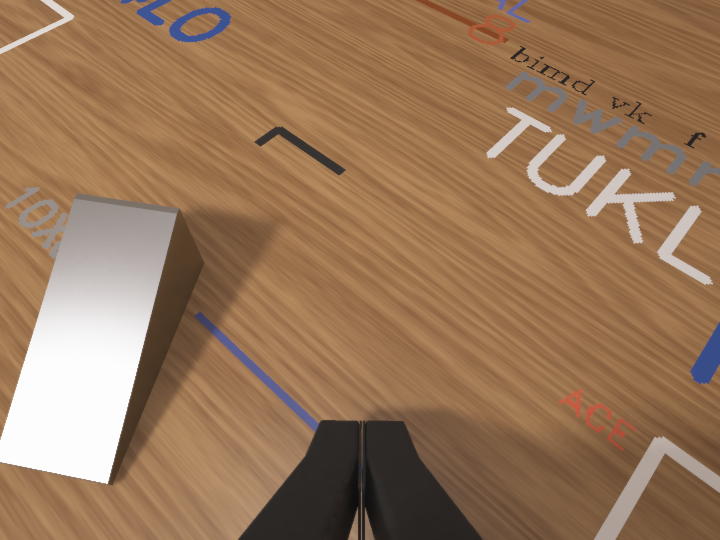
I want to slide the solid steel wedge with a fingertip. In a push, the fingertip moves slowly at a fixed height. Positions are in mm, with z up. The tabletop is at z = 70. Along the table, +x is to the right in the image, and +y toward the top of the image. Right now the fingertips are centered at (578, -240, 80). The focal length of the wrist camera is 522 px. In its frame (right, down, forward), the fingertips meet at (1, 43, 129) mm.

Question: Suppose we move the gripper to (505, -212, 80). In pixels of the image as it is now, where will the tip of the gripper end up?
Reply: (99, 340)

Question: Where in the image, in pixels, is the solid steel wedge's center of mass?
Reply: (114, 308)

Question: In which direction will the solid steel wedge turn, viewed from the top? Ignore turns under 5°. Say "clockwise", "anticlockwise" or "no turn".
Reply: clockwise

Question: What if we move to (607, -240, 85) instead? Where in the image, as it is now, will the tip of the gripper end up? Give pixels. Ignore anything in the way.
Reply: (481, 440)
